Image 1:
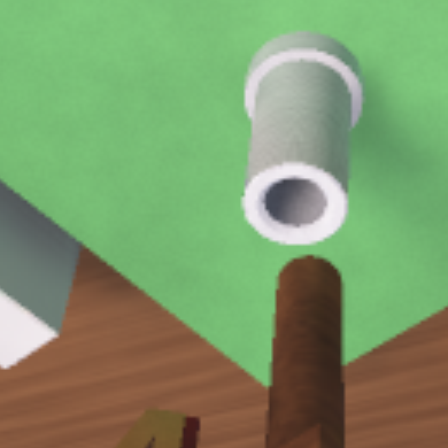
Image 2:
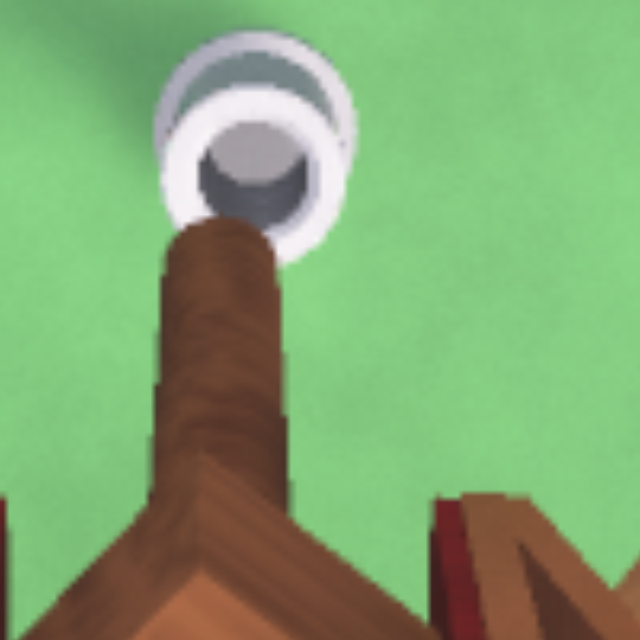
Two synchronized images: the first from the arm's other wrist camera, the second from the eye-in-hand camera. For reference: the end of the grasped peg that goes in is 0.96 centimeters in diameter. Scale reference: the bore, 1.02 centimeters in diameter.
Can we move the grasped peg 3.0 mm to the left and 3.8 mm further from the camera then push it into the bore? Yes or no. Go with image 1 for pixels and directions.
No. Tilt the grasped peg's tail end 14° further from the camera, pivoting on its tip. Then make that move, and push it straight in.
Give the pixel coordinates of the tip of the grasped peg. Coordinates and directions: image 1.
(309, 284)
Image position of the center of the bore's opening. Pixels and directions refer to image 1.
(295, 207)
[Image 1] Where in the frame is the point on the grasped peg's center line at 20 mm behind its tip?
(307, 356)
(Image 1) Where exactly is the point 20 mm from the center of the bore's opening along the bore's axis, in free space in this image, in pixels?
(288, 291)
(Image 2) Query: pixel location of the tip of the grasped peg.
(220, 269)
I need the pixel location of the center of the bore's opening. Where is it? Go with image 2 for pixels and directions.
(253, 177)
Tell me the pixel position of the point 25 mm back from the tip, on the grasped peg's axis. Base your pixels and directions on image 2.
(219, 415)
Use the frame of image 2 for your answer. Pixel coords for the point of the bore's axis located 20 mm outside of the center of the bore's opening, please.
(251, 215)
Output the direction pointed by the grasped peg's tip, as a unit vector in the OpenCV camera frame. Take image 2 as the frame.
[-0.01, -0.30, 0.95]
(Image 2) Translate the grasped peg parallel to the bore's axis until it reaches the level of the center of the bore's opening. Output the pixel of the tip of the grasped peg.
(225, 223)
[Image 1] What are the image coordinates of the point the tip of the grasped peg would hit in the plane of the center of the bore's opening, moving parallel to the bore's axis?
(315, 190)
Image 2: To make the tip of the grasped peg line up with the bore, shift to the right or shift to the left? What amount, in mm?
Right, 2.5 mm
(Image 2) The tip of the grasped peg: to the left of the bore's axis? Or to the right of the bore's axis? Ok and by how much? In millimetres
Left, 2.5 mm
